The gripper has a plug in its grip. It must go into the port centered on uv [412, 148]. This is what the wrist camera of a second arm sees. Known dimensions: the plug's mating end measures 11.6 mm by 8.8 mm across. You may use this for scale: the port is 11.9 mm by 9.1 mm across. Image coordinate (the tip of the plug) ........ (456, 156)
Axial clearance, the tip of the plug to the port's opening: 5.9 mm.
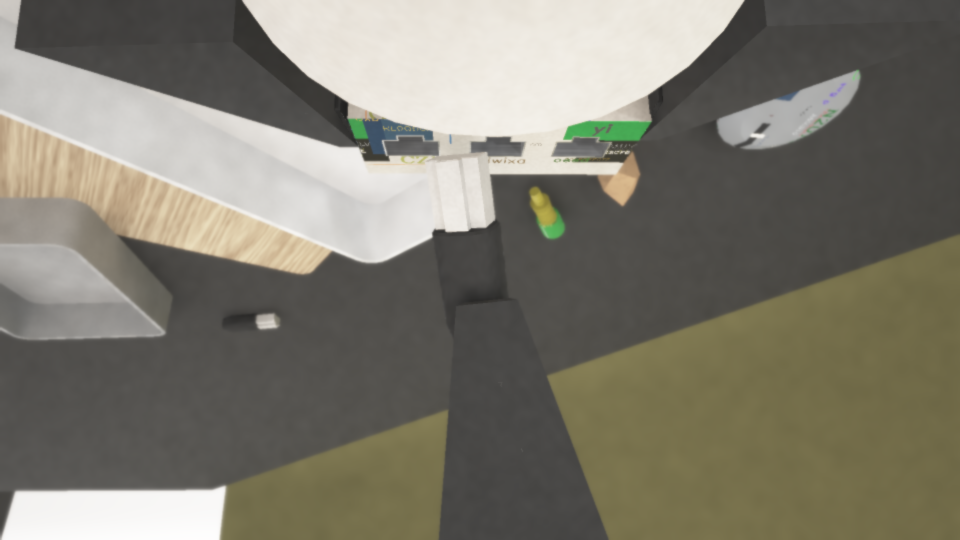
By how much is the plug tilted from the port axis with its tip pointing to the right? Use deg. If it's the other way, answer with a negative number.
-9
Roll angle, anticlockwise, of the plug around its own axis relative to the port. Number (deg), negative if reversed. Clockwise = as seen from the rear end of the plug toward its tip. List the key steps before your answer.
Across its tip, its midline runs from (431, 158) to (482, 153)
Matched to the port, that would run from (428, 159) to (483, 152)
So it's rolled about 23° anticlockwise
Answer: +23
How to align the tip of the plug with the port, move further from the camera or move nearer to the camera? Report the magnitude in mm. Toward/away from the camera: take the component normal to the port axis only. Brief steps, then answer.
Tip at (456, 156), port at (412, 148)
Gap along the axis ≈ 5.9 mm
Pushed straight in, it lands at (456, 130)
Its miss has a component of 19.2 px nearer to the camera
Scale that way ≈ 2.2 px/mm
Offset = 19.2 / 2.2 = 8.7 mm
Answer: Further, 8.7 mm
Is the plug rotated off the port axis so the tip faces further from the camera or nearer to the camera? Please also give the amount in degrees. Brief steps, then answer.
If it were straight, the plug would be seen about 64° from end-on
It's seen about 96° from end-on
Its rear end leans 96 - 64 = 32° further from the camera, so its tip points nearer to the camera
Answer: Nearer, 32 degrees
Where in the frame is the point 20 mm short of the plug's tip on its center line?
(468, 247)
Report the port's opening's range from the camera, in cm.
12.6 cm
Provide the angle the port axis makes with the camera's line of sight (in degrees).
63 degrees
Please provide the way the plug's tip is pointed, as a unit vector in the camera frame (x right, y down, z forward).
[-0.12, -0.94, -0.32]
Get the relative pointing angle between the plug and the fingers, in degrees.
32 degrees
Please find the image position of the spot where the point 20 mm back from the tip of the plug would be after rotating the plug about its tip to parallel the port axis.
(456, 247)
